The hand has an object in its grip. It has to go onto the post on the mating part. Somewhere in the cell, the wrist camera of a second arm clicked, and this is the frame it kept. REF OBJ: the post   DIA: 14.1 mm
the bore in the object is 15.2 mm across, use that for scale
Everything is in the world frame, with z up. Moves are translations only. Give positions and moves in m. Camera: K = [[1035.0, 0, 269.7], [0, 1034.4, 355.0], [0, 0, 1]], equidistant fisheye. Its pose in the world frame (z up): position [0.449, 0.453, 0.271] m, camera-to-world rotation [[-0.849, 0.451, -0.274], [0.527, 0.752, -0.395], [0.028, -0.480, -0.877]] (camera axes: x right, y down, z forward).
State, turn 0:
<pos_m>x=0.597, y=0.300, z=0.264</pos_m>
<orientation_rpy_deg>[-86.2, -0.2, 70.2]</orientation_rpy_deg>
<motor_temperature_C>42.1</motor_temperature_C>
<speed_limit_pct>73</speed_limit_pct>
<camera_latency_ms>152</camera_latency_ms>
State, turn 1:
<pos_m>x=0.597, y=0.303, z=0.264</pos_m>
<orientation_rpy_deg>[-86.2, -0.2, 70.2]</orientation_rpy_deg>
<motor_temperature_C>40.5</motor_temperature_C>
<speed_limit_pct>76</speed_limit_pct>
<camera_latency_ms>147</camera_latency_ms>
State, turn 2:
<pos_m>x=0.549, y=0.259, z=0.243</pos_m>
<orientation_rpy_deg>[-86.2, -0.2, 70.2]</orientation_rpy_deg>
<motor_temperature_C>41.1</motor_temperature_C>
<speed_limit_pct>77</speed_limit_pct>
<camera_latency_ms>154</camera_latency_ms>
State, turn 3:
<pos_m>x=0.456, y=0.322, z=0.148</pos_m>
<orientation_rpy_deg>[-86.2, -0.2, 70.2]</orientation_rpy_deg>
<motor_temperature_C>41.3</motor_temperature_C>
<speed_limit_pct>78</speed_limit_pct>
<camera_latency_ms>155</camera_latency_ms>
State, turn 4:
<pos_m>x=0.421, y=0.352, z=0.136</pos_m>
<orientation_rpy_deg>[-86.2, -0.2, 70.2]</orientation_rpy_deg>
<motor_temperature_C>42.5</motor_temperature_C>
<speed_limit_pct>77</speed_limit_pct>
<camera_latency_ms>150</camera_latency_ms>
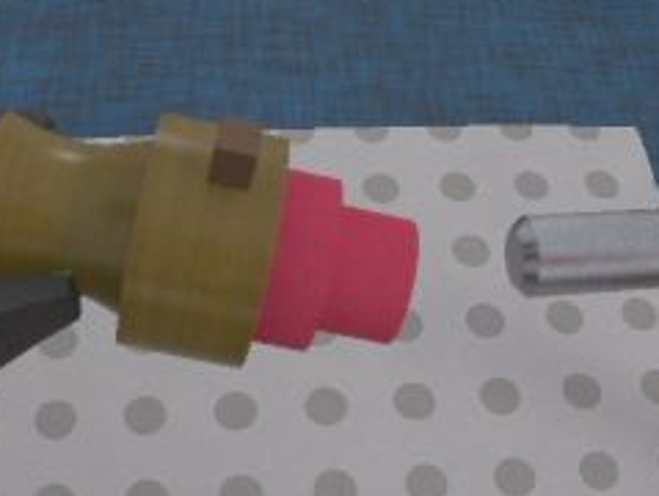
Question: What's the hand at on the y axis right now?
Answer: 0.352 m
